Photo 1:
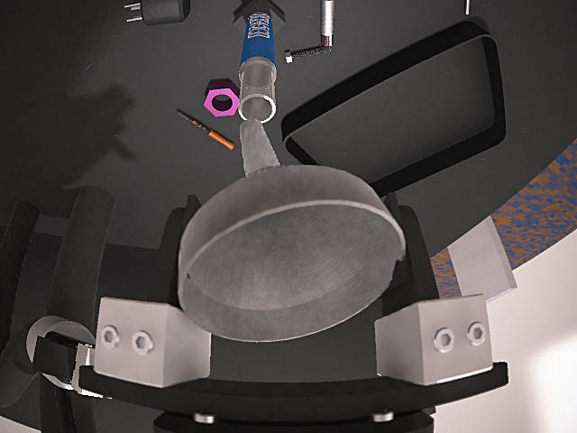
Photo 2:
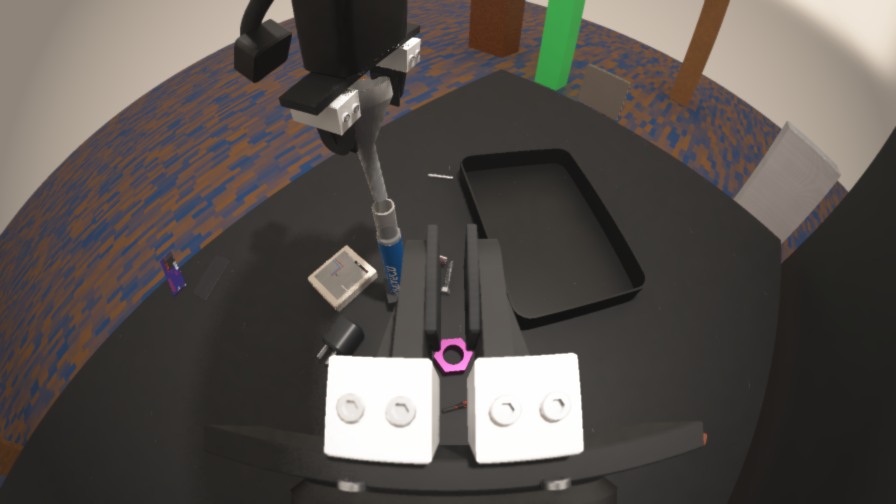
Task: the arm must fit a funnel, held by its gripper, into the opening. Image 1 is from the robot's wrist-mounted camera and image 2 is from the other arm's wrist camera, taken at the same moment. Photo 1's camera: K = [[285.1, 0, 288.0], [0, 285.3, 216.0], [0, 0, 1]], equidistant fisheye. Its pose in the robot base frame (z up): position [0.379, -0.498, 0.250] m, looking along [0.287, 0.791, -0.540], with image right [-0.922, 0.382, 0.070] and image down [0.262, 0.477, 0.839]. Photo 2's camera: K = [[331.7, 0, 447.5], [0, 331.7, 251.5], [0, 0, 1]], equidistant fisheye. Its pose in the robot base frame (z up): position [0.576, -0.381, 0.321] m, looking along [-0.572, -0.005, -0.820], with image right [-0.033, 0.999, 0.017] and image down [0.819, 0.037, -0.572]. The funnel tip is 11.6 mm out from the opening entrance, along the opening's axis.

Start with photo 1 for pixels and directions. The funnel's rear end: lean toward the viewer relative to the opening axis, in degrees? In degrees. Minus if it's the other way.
15

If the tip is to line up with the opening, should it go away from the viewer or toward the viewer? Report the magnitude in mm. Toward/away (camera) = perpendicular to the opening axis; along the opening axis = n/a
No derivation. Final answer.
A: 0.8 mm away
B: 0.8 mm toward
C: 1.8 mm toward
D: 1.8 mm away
C

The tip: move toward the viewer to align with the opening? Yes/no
Yes

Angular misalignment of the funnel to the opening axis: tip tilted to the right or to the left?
Left
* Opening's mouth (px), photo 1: [256, 109]
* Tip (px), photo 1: [250, 128]
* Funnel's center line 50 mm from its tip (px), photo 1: [272, 202]
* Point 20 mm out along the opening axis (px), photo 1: [256, 138]
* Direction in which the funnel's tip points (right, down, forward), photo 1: [-0.22, -0.66, 0.72]
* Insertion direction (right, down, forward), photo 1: [-0.07, -0.84, 0.54]
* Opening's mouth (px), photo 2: [382, 206]
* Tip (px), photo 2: [380, 198]
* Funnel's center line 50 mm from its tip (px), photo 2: [361, 132]
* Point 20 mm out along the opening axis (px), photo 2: [379, 186]
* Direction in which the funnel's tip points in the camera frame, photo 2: [0.14, 0.75, 0.65]
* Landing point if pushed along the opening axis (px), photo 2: [382, 209]
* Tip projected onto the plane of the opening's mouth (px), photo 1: [251, 112]
